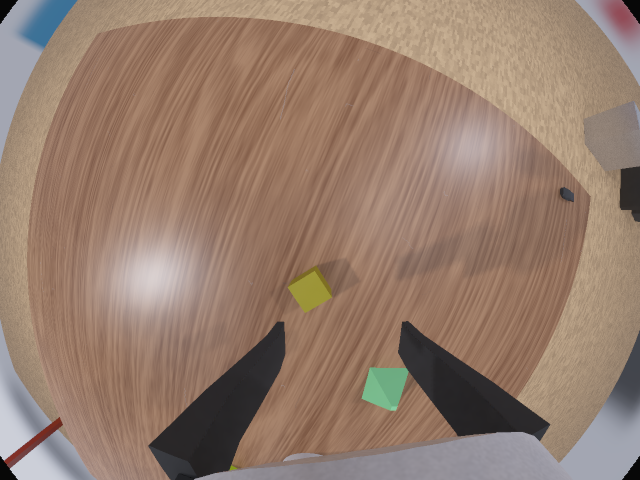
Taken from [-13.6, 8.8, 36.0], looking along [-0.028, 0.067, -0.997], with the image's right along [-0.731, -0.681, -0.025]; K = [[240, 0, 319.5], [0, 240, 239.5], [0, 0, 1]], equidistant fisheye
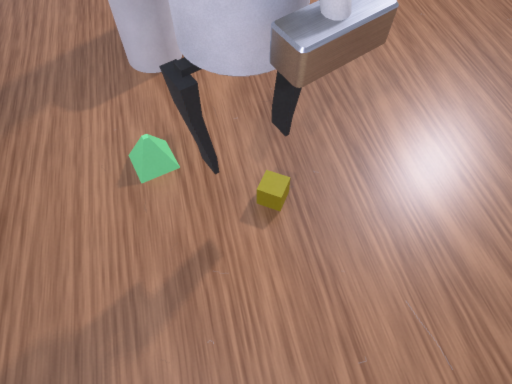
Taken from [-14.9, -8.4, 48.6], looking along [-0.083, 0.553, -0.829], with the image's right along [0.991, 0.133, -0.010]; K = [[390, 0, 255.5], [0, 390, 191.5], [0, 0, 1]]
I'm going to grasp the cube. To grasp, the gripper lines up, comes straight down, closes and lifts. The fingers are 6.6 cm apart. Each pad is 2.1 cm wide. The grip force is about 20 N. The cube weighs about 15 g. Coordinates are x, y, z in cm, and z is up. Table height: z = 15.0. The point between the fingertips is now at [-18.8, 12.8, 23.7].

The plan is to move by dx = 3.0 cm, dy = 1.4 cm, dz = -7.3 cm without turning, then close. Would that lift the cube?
Yes.

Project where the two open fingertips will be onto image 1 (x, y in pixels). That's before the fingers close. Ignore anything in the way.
[262, 286] and [339, 288]

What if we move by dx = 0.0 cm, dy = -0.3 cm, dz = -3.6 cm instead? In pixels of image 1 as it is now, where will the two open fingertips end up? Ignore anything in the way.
[296, 312] and [388, 312]

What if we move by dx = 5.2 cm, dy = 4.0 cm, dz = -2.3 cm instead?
[200, 307] and [291, 315]

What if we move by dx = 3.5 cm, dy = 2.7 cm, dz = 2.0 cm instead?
[198, 339] and [324, 352]

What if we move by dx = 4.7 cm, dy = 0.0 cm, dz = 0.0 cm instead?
[223, 282] and [342, 286]
